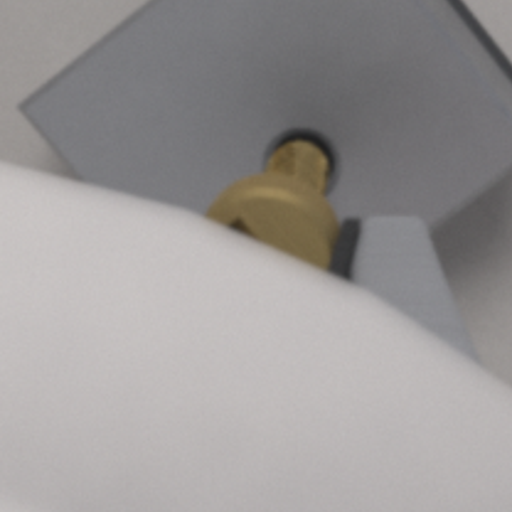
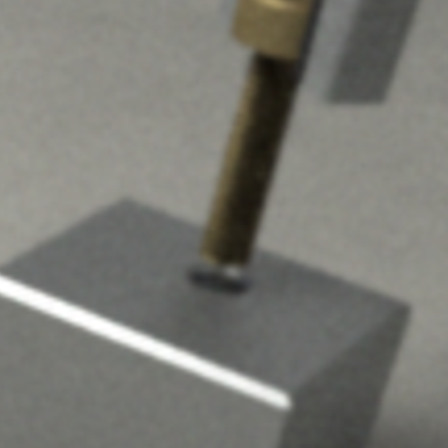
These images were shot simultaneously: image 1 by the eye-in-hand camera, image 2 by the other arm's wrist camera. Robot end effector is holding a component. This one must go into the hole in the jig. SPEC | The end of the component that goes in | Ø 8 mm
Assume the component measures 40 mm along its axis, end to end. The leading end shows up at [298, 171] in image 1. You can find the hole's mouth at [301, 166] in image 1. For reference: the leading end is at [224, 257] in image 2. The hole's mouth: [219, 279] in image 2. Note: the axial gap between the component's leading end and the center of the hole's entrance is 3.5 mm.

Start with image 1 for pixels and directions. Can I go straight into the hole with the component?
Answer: Yes. It's lined up and straight, so slide it straight in.
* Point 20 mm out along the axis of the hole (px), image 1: [285, 204]
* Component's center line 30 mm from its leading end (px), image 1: [274, 234]
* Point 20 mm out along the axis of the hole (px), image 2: [254, 153]
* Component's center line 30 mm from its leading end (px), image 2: [277, 62]
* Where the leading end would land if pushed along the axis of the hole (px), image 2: [218, 279]
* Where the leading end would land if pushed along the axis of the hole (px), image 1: [301, 165]
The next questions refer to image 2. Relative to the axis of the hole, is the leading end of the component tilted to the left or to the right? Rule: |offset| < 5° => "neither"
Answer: neither
